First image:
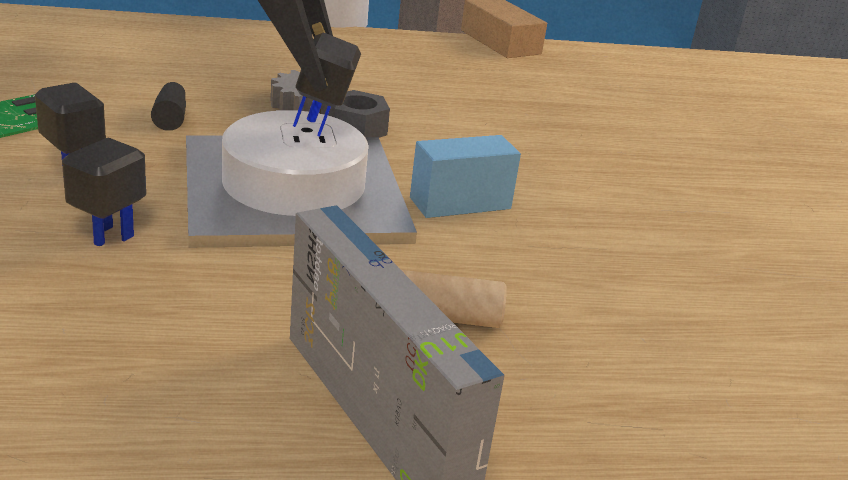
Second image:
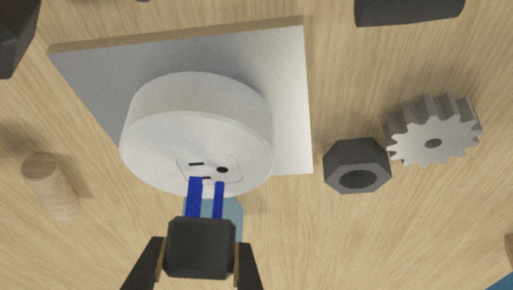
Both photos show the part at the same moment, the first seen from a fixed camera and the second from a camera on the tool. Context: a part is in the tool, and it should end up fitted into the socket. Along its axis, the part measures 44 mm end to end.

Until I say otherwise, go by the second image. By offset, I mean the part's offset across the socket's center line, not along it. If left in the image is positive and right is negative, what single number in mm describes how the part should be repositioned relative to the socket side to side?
-1 mm
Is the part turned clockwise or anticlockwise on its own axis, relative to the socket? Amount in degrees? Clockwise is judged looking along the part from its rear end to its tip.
16° clockwise
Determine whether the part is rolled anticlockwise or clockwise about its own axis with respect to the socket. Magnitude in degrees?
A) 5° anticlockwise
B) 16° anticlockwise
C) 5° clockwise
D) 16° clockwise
D
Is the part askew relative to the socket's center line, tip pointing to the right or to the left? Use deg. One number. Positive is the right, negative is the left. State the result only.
-1
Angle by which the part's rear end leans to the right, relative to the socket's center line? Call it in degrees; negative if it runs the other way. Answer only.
1
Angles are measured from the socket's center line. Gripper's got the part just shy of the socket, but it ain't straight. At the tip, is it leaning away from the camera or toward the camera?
Toward
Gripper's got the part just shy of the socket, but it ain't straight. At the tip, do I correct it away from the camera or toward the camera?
Away
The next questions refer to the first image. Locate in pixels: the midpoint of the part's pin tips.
[308, 125]
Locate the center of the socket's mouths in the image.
[308, 134]
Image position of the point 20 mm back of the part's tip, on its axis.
[321, 90]
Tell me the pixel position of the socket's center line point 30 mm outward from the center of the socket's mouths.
[311, 78]
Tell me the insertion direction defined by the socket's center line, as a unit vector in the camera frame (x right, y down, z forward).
[-0.11, 0.86, 0.50]
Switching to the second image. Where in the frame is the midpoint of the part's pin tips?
[207, 180]
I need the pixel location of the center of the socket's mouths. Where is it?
[210, 170]
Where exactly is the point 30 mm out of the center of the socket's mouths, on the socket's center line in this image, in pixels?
[203, 229]
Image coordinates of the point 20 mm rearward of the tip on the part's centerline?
[203, 223]
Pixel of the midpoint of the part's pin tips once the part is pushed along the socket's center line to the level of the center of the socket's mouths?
[208, 170]
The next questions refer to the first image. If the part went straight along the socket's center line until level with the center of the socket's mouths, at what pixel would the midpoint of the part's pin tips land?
[308, 135]
